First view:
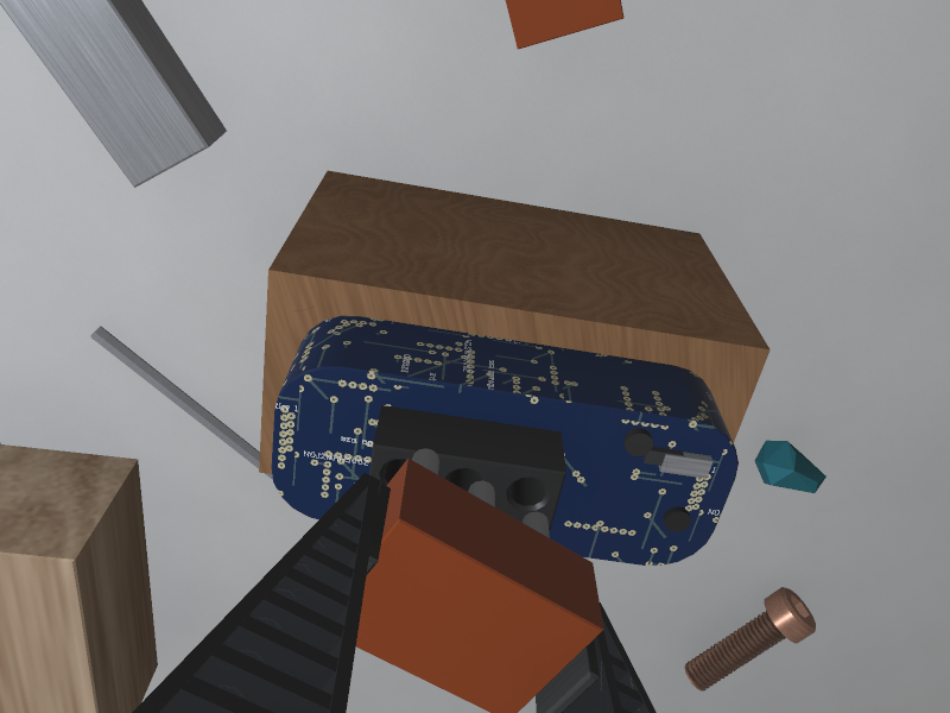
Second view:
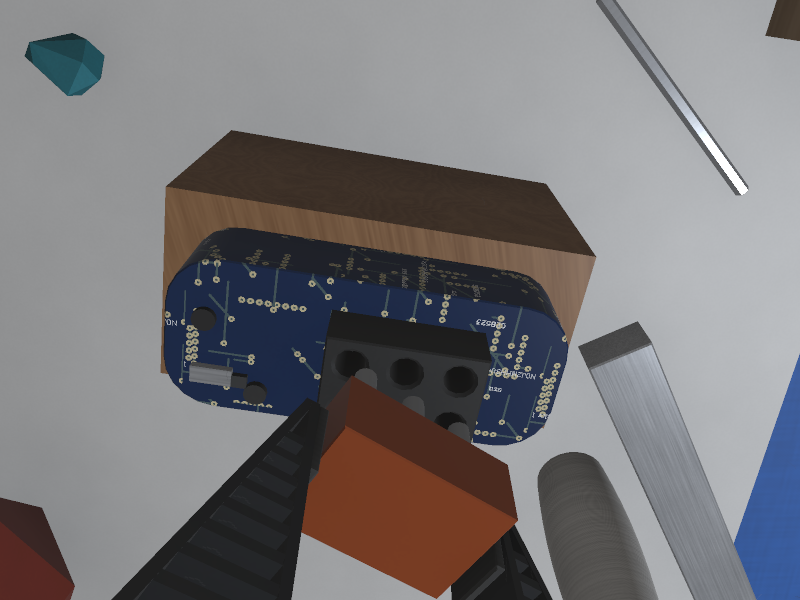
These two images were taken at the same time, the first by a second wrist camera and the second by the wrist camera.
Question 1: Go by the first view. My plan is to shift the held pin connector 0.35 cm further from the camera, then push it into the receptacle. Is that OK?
Not yet. Tilt the held pin connector's rear end 2.3 degrees further from the camera, pivoting on its leading end. Roll it 25.1 degrees anticlockwise, as seen from its rear end. Then make that move, and slide it straight in.
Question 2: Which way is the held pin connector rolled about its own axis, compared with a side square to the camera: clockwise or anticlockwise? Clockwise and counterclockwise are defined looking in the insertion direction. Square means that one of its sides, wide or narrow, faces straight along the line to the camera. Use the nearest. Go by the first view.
clockwise
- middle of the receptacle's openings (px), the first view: (460, 509)
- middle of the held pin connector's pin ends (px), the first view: (462, 513)
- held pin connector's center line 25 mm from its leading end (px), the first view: (458, 614)
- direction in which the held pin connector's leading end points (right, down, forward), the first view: [0.01, -0.45, 0.89]
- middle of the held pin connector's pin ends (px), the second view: (397, 423)
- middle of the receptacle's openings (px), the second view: (400, 396)
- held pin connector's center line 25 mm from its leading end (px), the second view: (394, 507)
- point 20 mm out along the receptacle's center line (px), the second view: (399, 453)
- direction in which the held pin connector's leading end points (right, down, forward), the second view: [0.01, -0.45, 0.89]
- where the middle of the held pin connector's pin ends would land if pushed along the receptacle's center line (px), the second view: (397, 410)
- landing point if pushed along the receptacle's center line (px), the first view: (463, 495)
